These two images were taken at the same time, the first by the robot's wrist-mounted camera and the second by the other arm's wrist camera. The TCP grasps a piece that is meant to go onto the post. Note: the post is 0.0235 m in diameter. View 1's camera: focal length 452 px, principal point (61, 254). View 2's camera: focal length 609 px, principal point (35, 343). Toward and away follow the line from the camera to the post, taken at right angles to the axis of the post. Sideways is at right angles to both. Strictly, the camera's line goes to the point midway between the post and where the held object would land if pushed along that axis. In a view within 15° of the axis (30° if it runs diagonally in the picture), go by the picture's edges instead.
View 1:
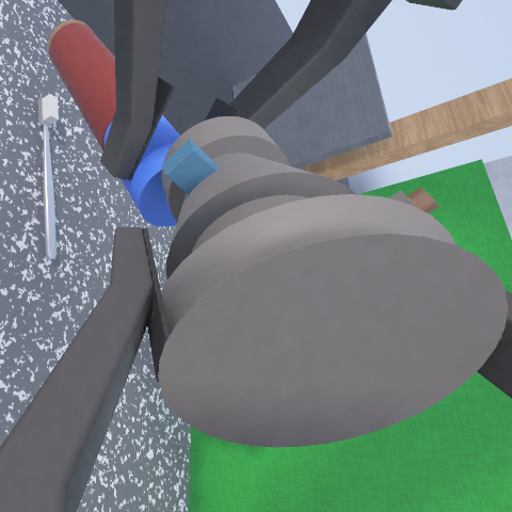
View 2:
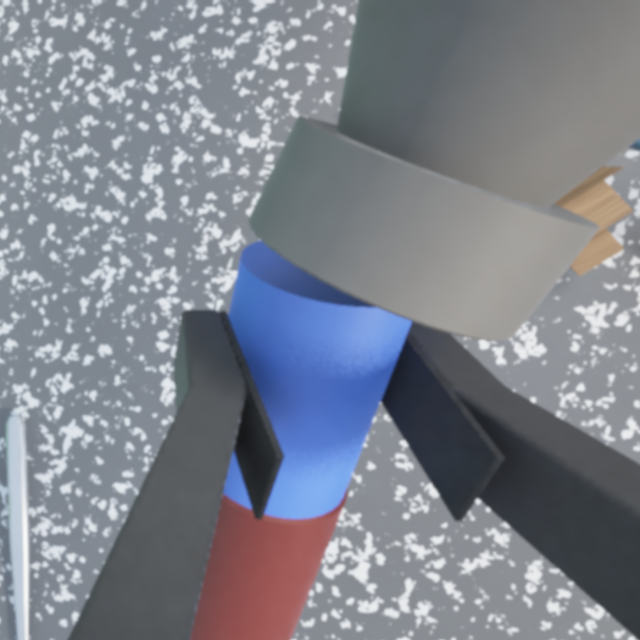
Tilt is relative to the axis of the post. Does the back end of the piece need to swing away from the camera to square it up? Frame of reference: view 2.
No

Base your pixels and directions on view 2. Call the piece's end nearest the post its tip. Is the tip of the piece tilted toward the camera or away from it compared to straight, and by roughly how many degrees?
Toward the camera, 8°

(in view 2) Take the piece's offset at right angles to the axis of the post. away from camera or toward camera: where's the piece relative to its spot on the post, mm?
toward camera, 13.0 mm

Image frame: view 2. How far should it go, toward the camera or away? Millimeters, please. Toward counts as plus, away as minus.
-13.0 mm

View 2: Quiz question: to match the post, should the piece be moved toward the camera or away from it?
Away from it

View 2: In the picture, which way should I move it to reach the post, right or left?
left

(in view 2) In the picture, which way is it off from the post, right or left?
right

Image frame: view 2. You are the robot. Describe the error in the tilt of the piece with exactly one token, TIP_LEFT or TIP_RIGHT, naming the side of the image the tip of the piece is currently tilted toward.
TIP_LEFT
